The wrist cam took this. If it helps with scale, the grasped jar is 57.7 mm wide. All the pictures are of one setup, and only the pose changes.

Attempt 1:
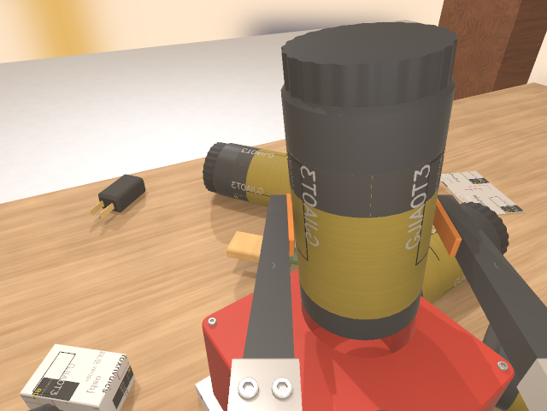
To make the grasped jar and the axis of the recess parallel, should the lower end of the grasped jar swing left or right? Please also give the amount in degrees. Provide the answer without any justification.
left, 6 deg
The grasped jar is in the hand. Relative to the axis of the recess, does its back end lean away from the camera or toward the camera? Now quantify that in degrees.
toward, 2 deg
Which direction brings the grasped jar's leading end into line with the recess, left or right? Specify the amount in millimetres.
right, 1.0 mm
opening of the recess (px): (357, 307)
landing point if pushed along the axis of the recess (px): (354, 311)

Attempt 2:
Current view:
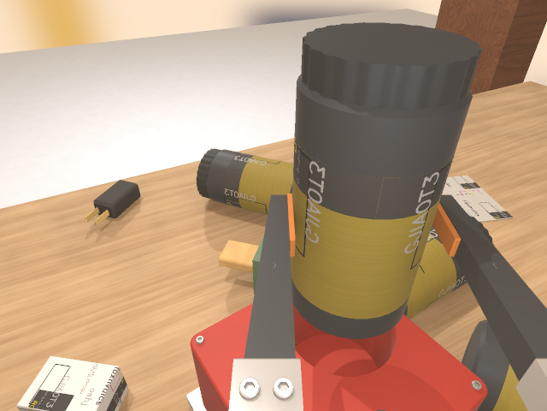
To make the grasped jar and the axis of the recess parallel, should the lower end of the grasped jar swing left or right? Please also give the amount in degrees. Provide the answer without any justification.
0 deg
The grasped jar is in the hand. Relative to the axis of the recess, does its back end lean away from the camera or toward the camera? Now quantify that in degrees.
0 deg
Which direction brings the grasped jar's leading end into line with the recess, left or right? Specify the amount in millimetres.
0.0 mm
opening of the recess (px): (340, 325)
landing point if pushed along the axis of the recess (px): (340, 325)

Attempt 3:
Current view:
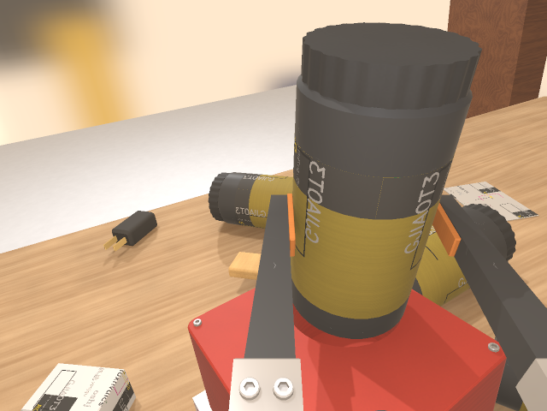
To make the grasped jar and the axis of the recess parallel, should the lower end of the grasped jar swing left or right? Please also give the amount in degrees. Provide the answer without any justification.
right, 7 deg
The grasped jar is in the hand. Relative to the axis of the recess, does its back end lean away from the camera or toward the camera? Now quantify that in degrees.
toward, 8 deg
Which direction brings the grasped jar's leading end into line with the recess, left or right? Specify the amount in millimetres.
left, 1.6 mm
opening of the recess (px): (343, 301)
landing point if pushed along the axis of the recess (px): (346, 304)

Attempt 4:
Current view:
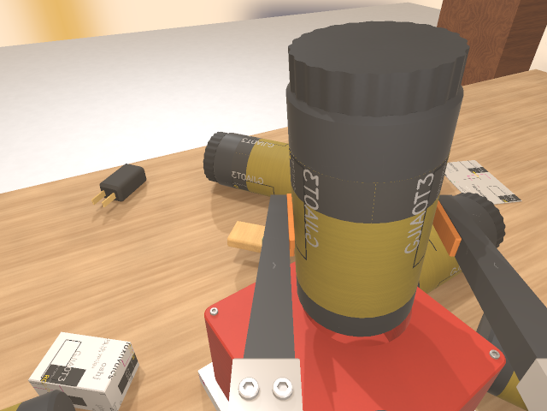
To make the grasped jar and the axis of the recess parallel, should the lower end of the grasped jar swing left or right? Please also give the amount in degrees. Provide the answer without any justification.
left, 4 deg
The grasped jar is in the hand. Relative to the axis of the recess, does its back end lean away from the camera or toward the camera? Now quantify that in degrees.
toward, 3 deg
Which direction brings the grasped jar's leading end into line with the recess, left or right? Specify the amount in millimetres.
right, 1.7 mm
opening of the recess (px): (355, 297)
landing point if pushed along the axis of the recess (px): (350, 306)

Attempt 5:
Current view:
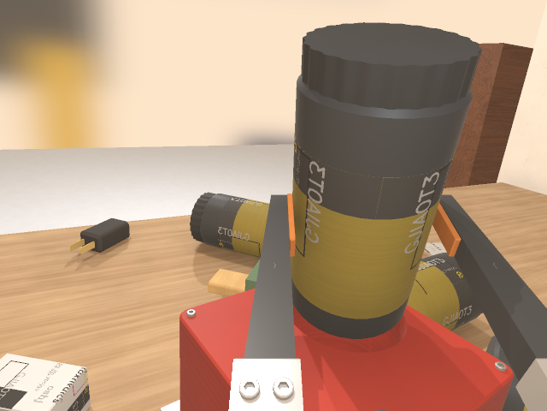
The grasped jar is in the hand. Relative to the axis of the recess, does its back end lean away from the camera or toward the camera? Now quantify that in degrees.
toward, 18 deg
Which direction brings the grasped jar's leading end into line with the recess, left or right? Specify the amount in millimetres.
right, 1.2 mm
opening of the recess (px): (345, 311)
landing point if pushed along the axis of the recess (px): (343, 306)

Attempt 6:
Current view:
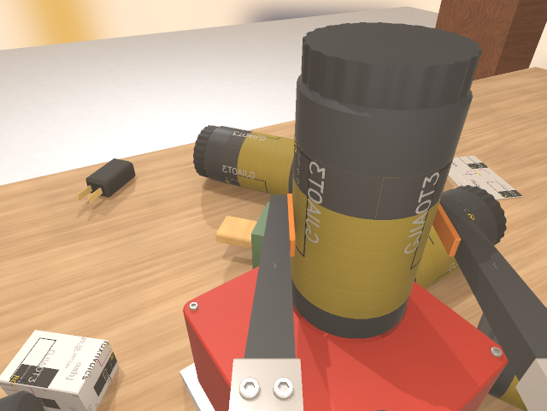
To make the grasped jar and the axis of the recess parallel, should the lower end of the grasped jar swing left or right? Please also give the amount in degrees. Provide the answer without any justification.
0 deg
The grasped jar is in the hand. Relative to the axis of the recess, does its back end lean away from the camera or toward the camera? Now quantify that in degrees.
0 deg
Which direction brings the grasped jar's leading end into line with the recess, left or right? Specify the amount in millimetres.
0.0 mm
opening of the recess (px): (346, 291)
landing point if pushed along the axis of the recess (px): (346, 291)
